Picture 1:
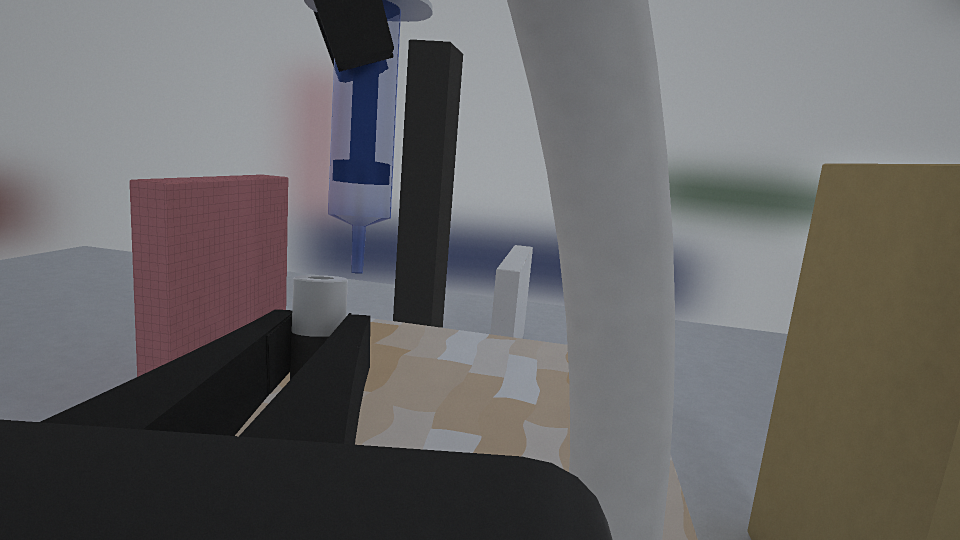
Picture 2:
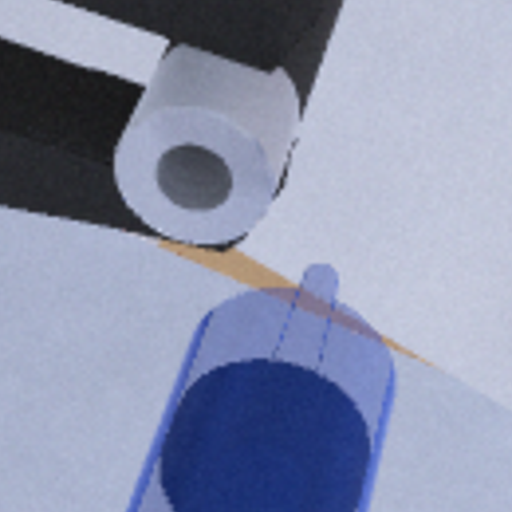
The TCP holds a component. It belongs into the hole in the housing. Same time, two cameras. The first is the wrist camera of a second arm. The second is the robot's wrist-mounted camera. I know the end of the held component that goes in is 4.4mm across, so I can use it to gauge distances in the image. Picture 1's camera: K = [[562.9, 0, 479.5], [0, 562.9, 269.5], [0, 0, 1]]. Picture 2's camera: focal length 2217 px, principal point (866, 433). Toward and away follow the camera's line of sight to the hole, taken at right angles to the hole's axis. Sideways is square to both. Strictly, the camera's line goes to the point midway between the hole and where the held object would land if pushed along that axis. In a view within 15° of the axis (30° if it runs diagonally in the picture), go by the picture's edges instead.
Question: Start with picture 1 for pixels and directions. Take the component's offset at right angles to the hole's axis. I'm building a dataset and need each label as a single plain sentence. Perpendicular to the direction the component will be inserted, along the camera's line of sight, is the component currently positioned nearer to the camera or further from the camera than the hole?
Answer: It is positioned further from the camera.

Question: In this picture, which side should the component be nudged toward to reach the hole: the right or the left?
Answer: It should be nudged toward the left.

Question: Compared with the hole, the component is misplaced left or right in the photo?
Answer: Right

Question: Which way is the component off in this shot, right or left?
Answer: It's off to the right.
